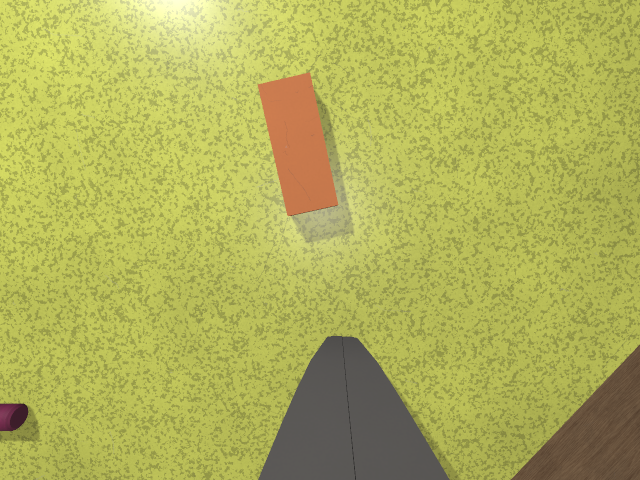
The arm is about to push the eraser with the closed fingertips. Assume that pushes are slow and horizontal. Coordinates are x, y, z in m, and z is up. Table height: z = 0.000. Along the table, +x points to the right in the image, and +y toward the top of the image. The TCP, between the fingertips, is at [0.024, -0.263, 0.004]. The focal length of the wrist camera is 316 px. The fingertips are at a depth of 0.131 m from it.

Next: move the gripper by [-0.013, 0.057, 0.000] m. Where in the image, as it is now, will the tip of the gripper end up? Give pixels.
[311, 201]

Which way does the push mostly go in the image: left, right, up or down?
up

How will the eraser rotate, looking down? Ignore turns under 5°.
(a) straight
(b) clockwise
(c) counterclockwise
a

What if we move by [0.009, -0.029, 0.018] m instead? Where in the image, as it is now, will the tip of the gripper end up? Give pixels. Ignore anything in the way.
[370, 439]
